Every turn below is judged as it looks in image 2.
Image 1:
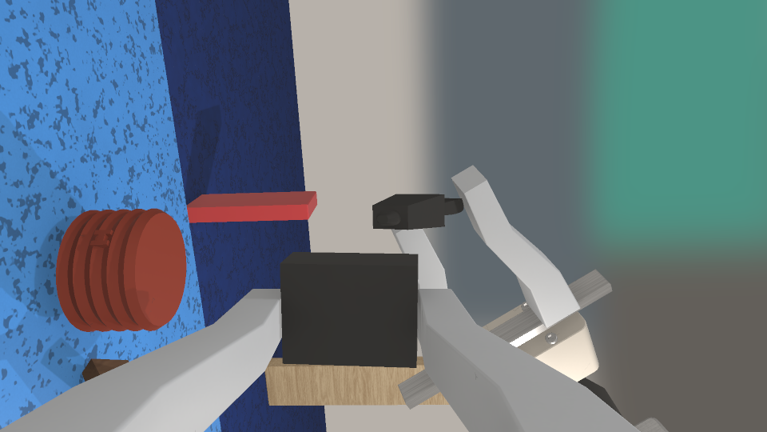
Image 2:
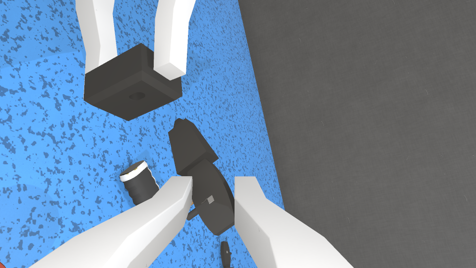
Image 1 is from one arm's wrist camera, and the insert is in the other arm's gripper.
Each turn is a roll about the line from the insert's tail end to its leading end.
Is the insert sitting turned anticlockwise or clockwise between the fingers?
Anticlockwise

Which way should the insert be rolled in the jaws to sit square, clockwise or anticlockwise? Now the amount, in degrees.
Clockwise, 32 degrees
